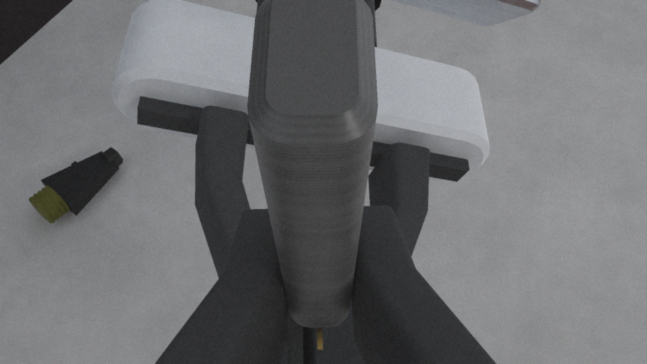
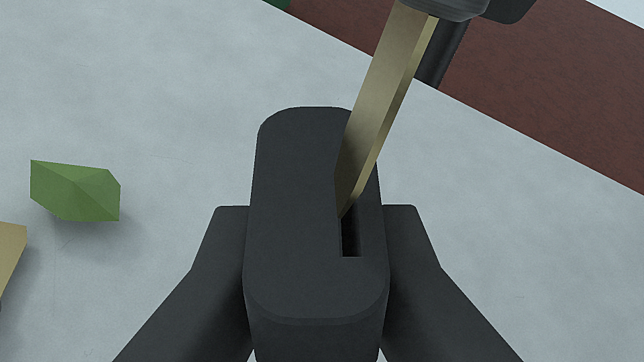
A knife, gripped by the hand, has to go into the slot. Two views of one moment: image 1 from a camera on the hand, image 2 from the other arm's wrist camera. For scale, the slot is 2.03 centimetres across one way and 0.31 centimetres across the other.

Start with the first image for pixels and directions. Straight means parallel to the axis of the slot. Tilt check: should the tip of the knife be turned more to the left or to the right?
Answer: left

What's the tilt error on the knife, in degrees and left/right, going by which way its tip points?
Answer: 17° right

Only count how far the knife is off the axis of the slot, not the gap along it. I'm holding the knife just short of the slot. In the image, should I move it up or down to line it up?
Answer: down

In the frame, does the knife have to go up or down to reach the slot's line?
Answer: It has to go down in the frame.

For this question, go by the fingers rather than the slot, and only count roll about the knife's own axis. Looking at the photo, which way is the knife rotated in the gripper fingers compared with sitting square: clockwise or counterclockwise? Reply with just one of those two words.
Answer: clockwise

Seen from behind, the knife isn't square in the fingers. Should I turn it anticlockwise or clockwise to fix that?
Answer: anticlockwise

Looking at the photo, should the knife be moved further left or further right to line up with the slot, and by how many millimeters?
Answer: Further left, 2.2 mm

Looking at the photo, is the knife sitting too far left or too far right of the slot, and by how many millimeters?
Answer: Too far right, 2.2 mm

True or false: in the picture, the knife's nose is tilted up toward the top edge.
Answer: True
